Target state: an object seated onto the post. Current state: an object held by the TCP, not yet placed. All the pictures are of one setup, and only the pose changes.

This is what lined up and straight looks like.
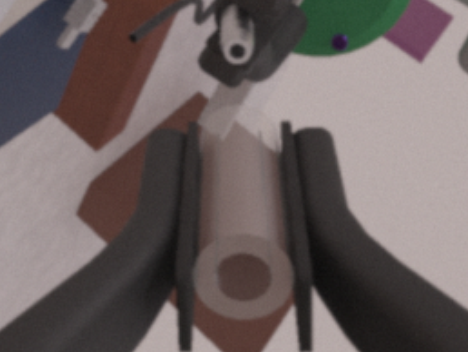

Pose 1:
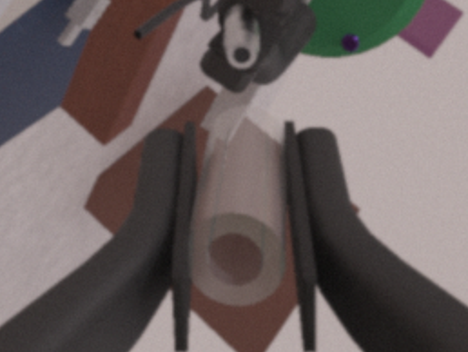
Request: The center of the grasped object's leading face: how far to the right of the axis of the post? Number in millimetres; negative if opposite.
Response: 1
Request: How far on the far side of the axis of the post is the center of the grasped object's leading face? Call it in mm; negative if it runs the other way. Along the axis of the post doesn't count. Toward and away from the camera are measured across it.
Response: 5
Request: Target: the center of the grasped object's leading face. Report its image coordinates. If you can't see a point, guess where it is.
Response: (247, 141)

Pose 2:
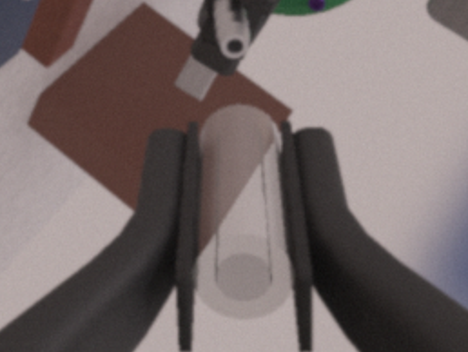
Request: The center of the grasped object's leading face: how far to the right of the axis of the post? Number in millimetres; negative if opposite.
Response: -1
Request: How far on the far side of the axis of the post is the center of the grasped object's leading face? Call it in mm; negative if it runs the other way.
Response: 0
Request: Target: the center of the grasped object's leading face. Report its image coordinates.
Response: (239, 138)

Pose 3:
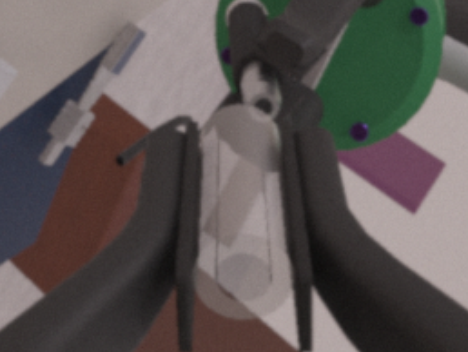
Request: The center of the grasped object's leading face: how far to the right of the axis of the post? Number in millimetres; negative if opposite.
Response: -5
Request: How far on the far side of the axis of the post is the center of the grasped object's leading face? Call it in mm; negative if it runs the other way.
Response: 1
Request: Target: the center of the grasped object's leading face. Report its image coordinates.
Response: (239, 138)

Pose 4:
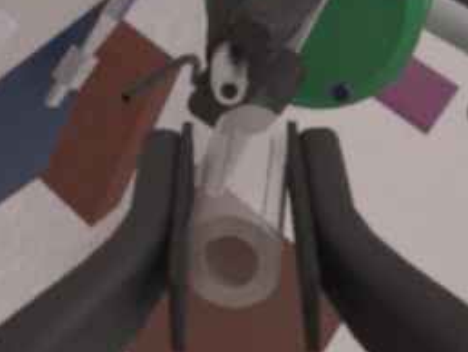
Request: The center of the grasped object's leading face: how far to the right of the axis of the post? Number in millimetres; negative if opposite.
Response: 3
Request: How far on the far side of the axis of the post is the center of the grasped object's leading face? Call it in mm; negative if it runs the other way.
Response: 1
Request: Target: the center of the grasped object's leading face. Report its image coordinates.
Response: (251, 141)

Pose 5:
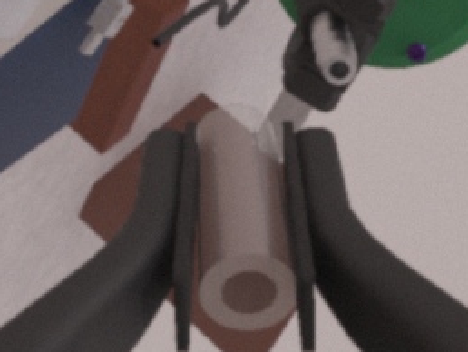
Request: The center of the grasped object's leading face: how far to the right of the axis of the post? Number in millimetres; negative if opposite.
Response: -17
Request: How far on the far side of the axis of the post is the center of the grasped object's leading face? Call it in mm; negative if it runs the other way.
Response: 8
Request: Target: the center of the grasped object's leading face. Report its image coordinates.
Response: (234, 136)
